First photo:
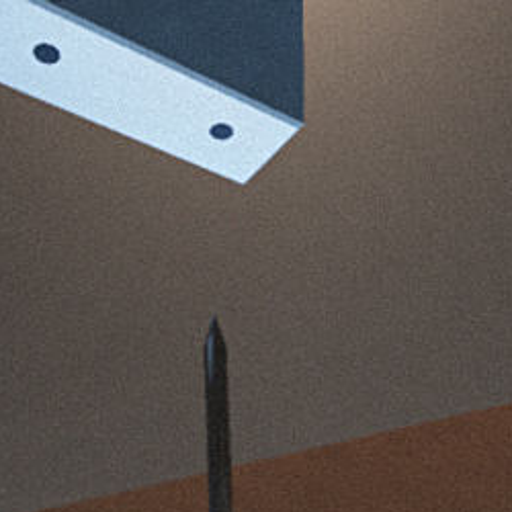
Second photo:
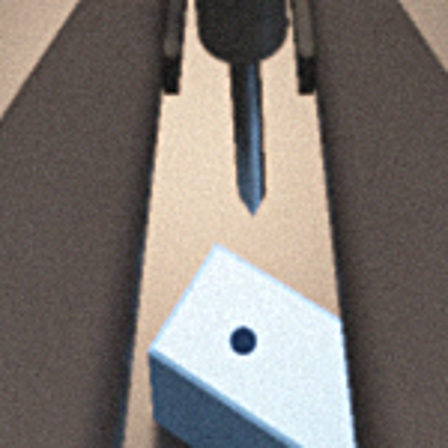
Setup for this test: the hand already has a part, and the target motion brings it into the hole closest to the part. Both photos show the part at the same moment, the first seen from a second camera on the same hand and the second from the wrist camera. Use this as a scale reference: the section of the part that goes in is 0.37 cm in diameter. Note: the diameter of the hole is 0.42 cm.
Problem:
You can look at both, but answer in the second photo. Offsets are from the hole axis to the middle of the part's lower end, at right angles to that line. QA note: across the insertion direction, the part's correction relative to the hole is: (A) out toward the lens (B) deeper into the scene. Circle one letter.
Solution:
A
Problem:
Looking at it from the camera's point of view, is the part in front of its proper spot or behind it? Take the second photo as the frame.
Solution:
behind
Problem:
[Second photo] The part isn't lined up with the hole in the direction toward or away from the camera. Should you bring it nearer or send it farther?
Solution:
Nearer
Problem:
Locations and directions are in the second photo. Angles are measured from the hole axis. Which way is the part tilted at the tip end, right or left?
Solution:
Right
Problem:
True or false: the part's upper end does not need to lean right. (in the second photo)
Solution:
false
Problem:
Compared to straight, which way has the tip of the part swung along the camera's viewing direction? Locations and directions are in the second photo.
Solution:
Toward the camera
